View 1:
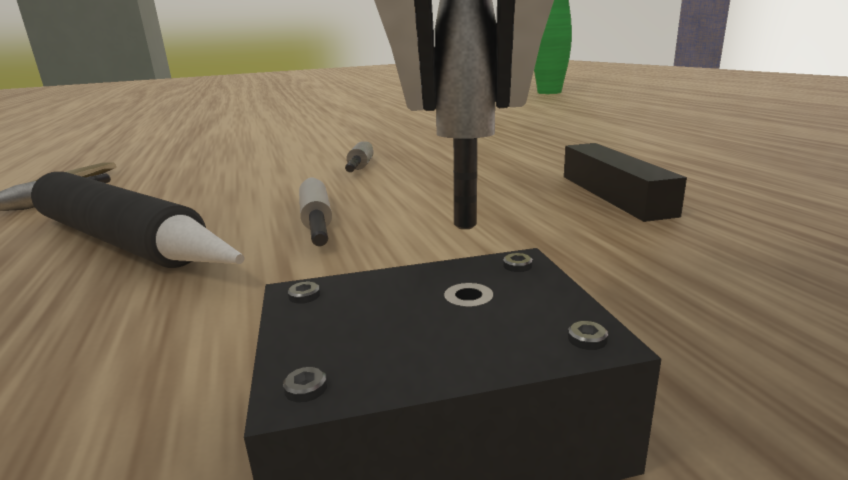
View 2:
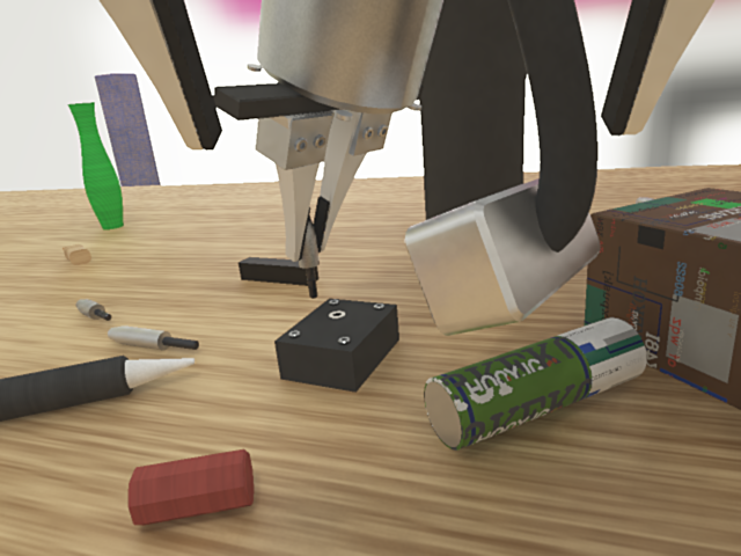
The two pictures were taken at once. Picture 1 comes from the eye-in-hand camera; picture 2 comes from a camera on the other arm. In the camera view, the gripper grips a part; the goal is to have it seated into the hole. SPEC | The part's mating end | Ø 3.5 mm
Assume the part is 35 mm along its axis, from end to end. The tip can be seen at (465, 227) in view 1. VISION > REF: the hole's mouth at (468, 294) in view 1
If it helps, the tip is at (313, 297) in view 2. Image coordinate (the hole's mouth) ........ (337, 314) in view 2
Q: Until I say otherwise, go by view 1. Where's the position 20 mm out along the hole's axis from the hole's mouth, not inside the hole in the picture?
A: (466, 145)
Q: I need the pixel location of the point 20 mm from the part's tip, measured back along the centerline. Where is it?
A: (465, 90)
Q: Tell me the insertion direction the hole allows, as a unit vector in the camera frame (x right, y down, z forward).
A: [0.04, 0.92, 0.38]
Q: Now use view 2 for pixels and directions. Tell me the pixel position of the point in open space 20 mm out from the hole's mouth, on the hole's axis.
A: (331, 267)
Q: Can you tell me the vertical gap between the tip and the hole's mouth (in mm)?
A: 5
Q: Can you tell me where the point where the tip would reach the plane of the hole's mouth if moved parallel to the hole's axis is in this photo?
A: (315, 308)
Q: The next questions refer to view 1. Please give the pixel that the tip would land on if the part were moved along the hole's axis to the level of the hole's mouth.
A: (465, 257)
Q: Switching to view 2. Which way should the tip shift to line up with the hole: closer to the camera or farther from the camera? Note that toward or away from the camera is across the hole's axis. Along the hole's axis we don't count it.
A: Closer
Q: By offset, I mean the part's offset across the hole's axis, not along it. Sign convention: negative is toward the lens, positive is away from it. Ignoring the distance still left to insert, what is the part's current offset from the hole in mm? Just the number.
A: 9
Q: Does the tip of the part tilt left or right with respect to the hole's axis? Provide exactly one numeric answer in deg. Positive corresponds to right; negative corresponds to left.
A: 0
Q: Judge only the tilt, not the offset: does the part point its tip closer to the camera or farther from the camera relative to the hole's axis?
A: Closer
